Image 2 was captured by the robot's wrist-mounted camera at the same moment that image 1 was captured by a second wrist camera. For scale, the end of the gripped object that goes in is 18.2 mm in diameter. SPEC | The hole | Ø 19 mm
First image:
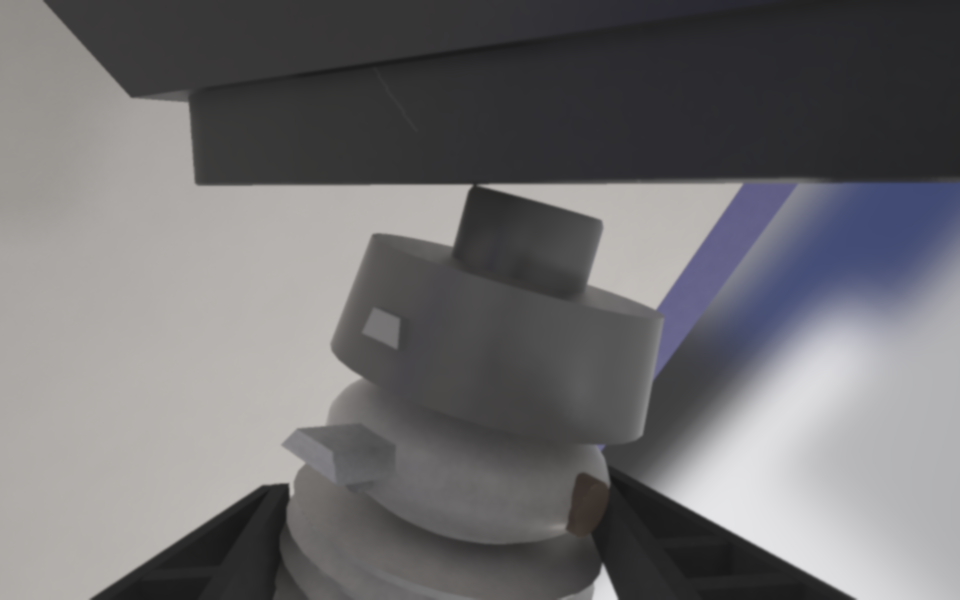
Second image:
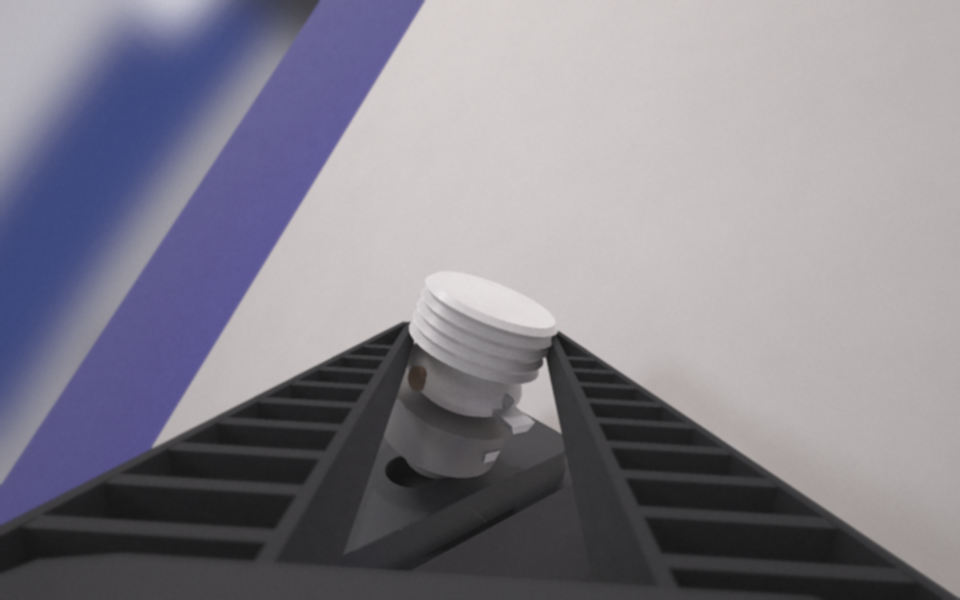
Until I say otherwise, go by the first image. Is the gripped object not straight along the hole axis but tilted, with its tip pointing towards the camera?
no

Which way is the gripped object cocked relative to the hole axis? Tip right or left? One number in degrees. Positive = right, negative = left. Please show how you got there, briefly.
Tip at (537, 202)
50 mm back along its center line: (438, 554)
If it were straight, that would be at (537, 560)
The difference has a component of 97.2 px left
At about 7.15 px/mm, that's 97.2 / 7.15 = 13.6 mm
Its back end leans asin(13.6 / 50) = 16° that way, so its tip points right
Final answer: 16

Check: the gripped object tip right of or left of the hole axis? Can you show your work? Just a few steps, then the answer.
Tip at (537, 202), hole at (576, 182)
Gap along the axis ≈ 2.6 mm
Pushed straight in, it lands at (537, 182)
Its miss has a component of 38.8 px left
Scale that way ≈ 7.85 px/mm
Offset = 38.8 / 7.85 = 4.9 mm
Final answer: left
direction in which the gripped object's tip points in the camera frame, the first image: [0.27, -0.96, -0.12]
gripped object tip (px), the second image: (430, 461)
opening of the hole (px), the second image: (415, 469)
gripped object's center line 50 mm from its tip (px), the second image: (482, 328)
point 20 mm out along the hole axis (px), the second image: (417, 415)
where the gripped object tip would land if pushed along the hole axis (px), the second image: (429, 467)

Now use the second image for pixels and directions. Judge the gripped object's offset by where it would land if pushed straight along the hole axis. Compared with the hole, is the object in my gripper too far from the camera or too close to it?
It's too far from the camera.
